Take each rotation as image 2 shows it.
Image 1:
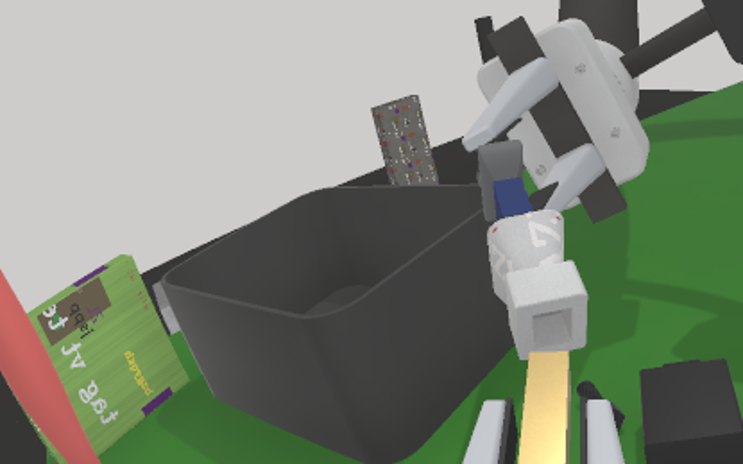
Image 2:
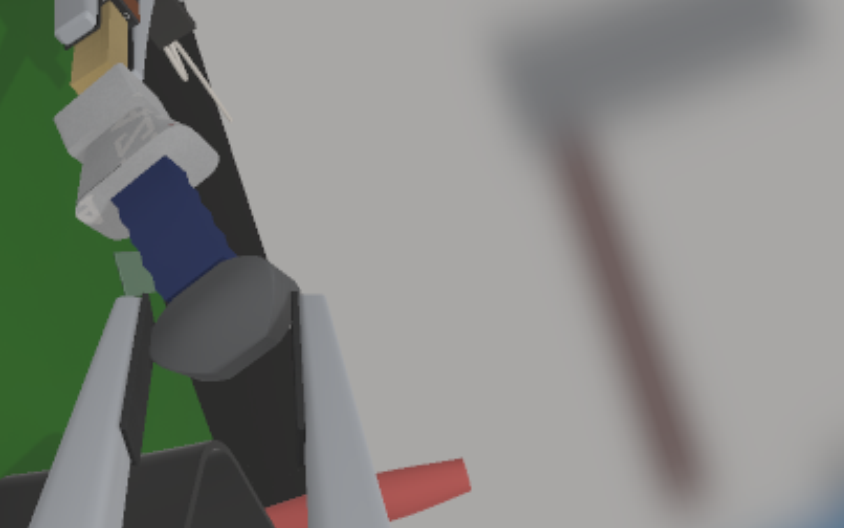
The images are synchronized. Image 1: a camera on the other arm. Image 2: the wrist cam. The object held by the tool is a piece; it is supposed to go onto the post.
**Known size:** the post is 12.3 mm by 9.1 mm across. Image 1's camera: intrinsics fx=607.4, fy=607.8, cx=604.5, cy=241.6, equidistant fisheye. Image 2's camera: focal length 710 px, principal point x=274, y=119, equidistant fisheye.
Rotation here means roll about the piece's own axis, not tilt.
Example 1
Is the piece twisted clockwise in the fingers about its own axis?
No
